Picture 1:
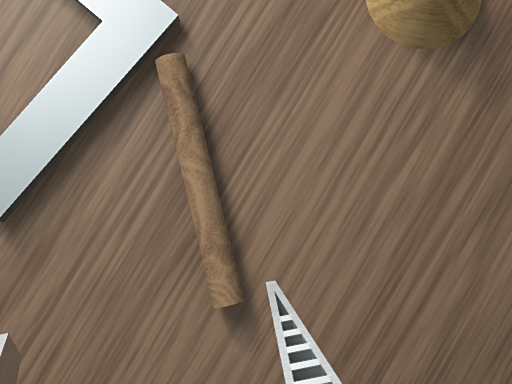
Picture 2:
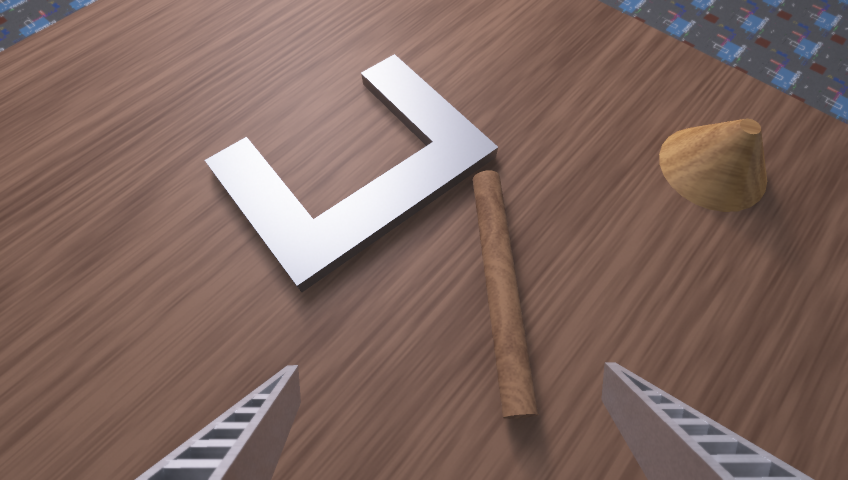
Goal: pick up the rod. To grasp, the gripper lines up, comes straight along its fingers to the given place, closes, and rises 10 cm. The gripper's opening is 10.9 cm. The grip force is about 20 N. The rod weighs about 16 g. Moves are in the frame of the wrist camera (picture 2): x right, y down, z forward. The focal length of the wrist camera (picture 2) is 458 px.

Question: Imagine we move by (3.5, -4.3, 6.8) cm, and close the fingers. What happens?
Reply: The fingers miss it, and close on air.
